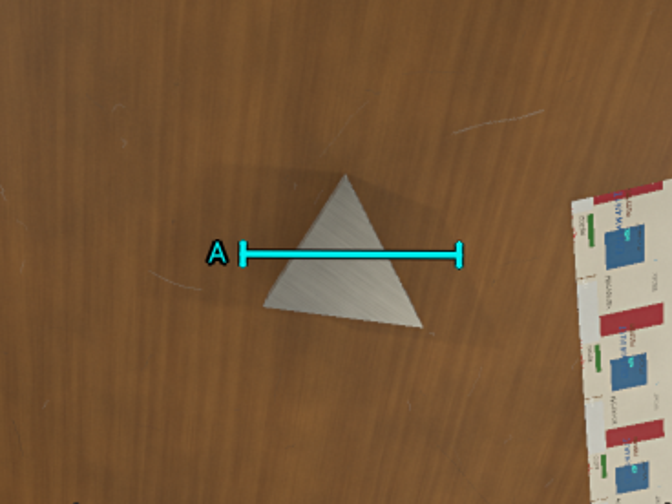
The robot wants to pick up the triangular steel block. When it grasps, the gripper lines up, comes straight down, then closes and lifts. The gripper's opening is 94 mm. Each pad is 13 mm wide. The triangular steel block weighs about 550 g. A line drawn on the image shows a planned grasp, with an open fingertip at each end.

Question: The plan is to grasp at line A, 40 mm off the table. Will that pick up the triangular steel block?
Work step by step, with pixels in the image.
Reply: Open fingertips: [242, 253] and [459, 255]
Way in: clear.
Between the pads: nothing. They close 9 mm short of it.
Answer: No.
